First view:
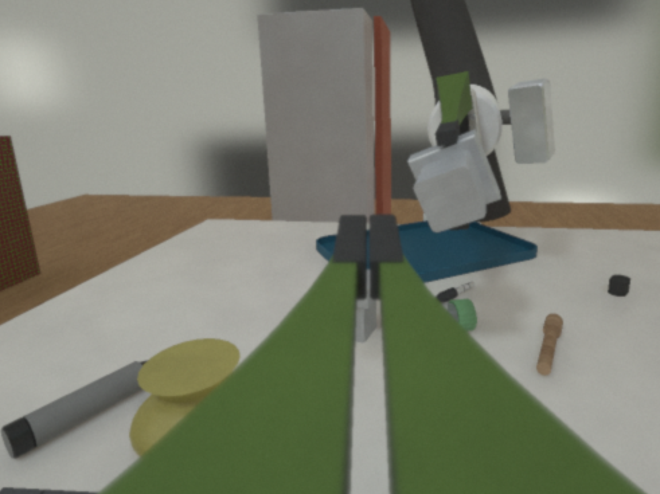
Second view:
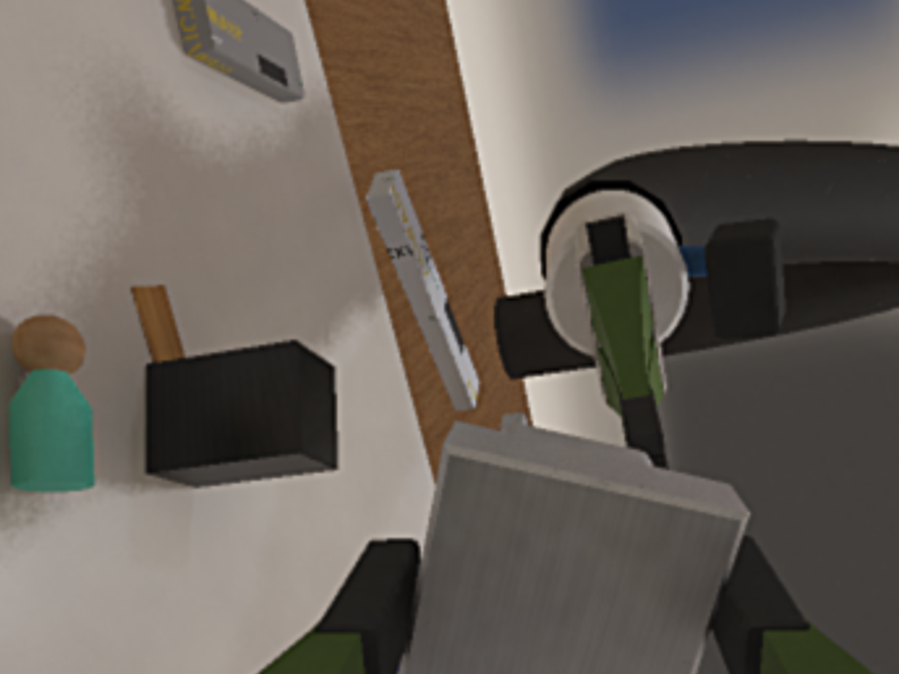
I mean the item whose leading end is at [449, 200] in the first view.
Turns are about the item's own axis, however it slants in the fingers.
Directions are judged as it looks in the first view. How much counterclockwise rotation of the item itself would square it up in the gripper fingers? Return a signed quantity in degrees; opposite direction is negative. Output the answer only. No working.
-14
